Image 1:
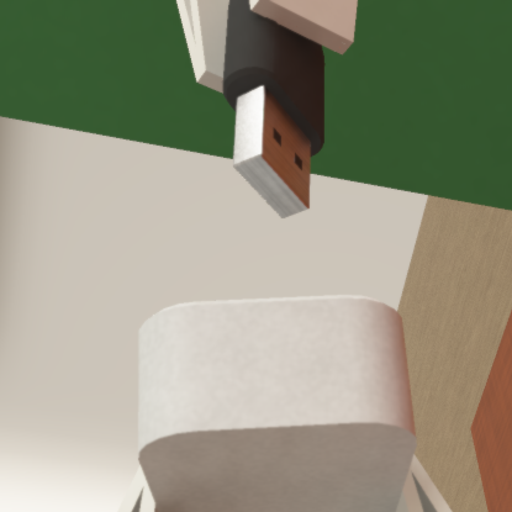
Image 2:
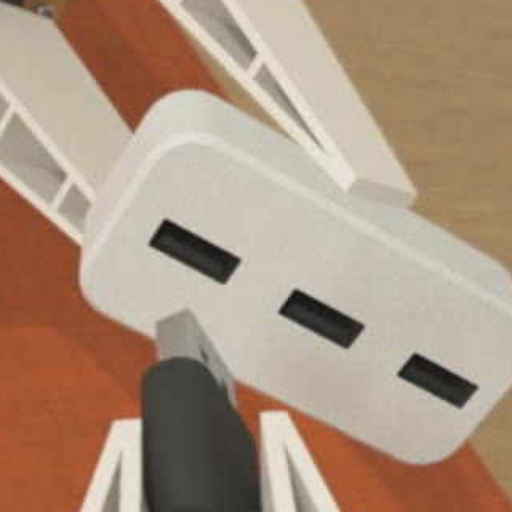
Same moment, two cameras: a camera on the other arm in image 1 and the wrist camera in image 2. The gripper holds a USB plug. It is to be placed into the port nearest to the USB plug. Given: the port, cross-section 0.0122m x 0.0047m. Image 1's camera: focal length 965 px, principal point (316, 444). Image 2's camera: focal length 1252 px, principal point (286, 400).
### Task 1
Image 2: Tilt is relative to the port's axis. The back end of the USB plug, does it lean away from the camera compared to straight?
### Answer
Yes

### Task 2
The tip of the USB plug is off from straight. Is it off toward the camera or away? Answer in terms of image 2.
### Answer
toward

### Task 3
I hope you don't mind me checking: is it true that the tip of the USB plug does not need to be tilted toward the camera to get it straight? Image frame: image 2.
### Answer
Yes

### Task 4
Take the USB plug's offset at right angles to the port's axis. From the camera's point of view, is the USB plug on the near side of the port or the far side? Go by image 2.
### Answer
The far side.

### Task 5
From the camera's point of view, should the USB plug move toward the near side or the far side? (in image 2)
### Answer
Toward the near side.

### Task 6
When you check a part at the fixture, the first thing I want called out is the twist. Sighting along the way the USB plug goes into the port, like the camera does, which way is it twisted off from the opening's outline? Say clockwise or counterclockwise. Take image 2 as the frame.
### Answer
clockwise

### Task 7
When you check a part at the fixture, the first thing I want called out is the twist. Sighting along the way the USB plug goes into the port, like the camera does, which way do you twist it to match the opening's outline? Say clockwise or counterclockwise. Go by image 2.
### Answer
counterclockwise

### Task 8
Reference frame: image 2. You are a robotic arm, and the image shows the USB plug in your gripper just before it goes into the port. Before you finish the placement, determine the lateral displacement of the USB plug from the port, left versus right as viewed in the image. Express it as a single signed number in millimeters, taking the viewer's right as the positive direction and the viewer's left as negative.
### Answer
-0.8 mm

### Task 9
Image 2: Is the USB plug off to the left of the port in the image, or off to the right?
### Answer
It's off to the left.

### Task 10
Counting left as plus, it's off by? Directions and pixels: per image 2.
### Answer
0.8 mm

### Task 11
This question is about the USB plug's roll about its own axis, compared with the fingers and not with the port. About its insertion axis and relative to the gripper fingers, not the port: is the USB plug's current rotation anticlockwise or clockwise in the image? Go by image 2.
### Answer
anticlockwise
